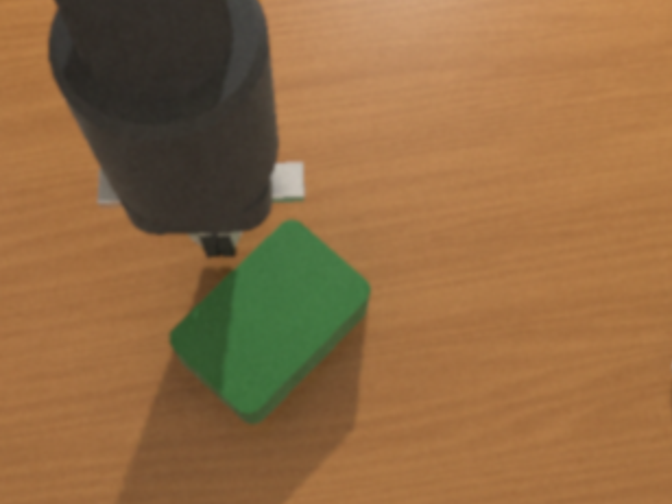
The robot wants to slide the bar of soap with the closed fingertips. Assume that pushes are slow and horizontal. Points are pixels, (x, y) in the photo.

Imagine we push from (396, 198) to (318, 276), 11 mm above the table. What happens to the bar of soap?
It slides along with almost no turn.
